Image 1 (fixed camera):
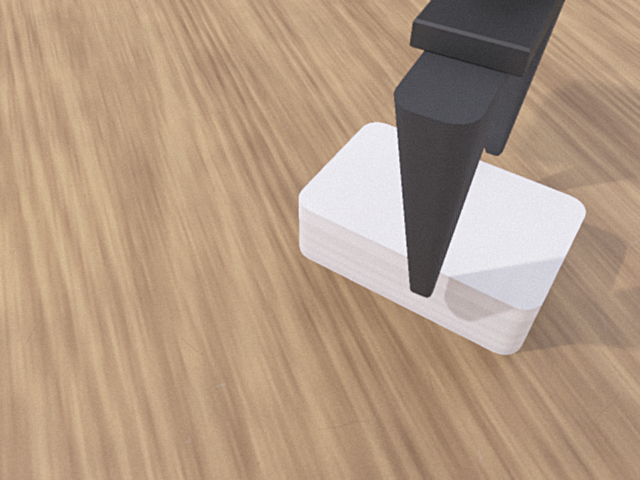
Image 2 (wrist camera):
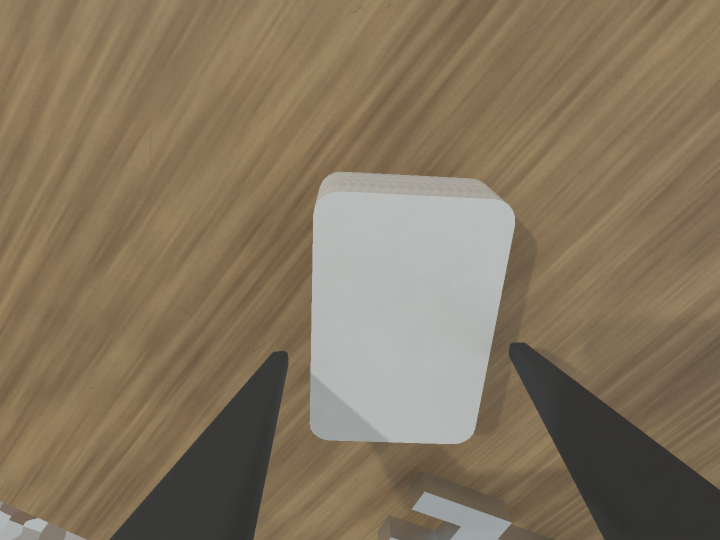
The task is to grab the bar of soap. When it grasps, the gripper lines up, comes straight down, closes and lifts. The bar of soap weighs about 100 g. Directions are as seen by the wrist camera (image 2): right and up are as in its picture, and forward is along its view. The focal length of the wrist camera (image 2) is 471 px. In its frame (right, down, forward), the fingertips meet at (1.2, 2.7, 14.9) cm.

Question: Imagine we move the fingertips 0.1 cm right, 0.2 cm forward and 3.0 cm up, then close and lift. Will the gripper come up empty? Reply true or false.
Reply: false

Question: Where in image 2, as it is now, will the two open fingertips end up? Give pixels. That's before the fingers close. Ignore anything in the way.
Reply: (292, 264) and (510, 256)

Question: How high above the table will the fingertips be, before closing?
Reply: 1.2 cm
